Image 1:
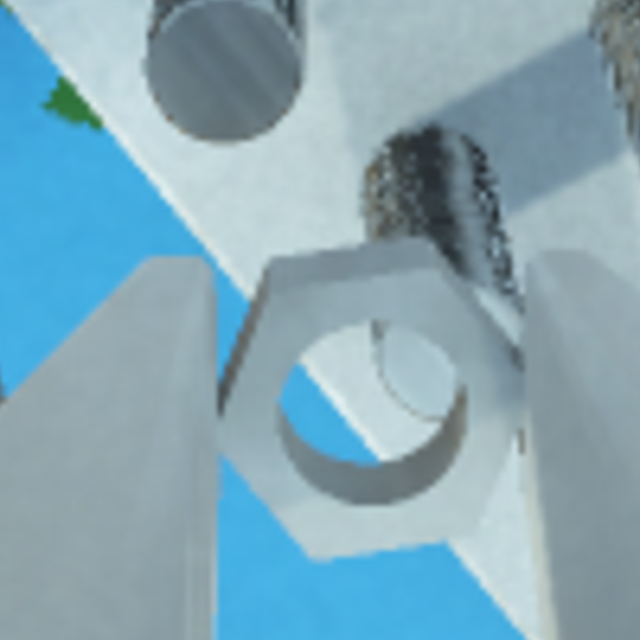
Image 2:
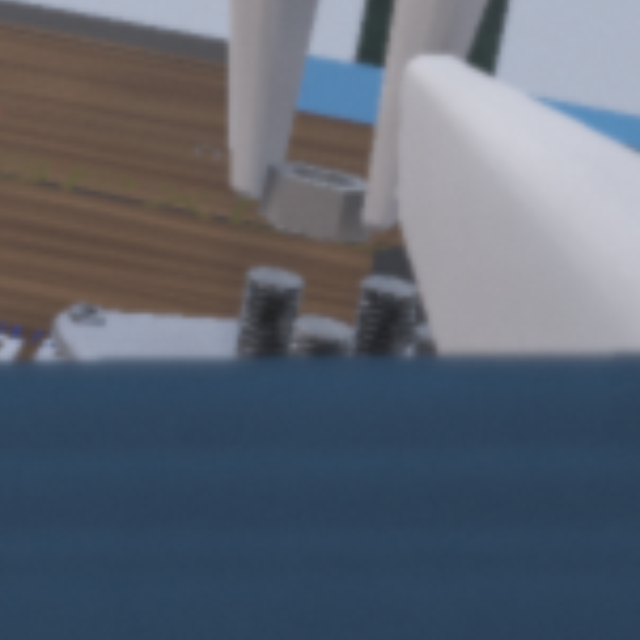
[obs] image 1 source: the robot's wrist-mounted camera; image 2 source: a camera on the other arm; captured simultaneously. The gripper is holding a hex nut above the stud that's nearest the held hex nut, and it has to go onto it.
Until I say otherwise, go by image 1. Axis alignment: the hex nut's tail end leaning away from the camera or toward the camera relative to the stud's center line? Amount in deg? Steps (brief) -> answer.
If it were straight, the hex nut would be seen about 21° from end-on
It's seen about 16° from end-on
Its tail end leans 21 - 16 = 5° toward the camera, so its leading end points away from the camera
Answer: toward, 5°
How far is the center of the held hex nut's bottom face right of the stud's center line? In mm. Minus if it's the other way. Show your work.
Leading end at (367, 376), stud at (452, 354)
Gap along the axis ≈ 11.3 mm
Pushed straight on, it lands at (361, 296)
Its miss has a component of 84.1 px left
Scale that way ≈ 19.86 px/mm
Offset = 84.1 / 19.86 = 4.2 mm
Answer: -4.2
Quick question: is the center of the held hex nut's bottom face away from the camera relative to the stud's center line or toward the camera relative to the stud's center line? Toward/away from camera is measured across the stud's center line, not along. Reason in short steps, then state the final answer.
Image 1: leading end at (367, 376), stud at (452, 354)
Image 2: leading end at (311, 227), stud at (323, 326)
Let g be the gap along the axis, d the offset away from image 1's camera, and s the offset to the right in image 1
s ≈ -4.2 mm
In image 1 it looks 0.4 mm out along the axis: 0.35 g + 0.94 d + 0.03 s = 0.4
In image 2 it looks 12.0 mm out along the axis: 0.95 g - 0.3 d - 0.04 s = 12.0
Solving: g = 11.3 mm, d = -3.6 mm
Answer: toward
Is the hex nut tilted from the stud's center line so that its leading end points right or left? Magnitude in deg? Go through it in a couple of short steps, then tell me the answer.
Leading end at (367, 376)
10 mm back along its center line: (376, 435)
If it were straight, that would be at (372, 455)
The difference has a component of 6.0 px right
At about 22.63 px/mm, that's 6.0 / 22.63 = 0.3 mm
Its tail end leans asin(0.3 / 10) = 2° that way, so its leading end points left
Answer: left, 2°
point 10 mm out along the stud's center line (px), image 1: (462, 426)
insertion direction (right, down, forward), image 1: [0.01, -0.31, 0.95]
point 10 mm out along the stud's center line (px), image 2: (337, 251)
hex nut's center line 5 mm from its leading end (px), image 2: (320, 190)
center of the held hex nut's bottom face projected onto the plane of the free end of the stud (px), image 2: (296, 310)
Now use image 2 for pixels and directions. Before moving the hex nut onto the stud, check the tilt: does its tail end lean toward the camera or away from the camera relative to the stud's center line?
away
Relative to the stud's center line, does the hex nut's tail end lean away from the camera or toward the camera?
away
